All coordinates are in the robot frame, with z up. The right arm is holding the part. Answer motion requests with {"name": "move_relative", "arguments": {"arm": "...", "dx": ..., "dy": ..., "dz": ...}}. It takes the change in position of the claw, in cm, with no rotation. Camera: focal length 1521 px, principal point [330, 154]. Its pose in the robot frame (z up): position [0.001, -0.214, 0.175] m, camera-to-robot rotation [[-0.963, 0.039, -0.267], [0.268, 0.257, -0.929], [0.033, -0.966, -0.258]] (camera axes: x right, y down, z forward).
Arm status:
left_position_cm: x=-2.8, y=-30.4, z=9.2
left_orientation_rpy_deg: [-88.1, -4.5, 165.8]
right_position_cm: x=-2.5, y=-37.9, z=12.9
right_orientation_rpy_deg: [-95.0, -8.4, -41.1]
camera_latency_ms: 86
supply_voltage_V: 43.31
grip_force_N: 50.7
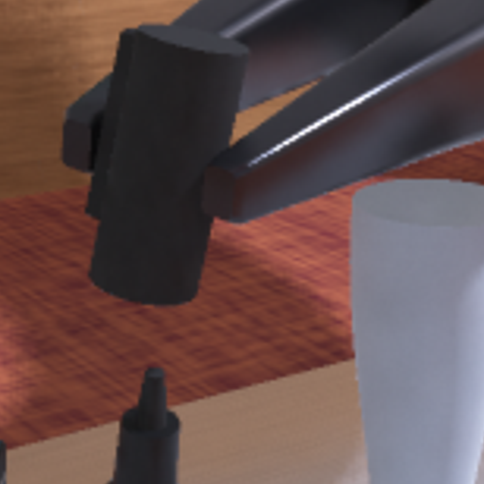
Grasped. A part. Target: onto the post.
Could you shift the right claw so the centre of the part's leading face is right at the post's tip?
{"name": "move_relative", "arguments": {"arm": "right", "dx": -0.1, "dy": 0.0, "dz": -1.1}}

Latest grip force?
50.7 N
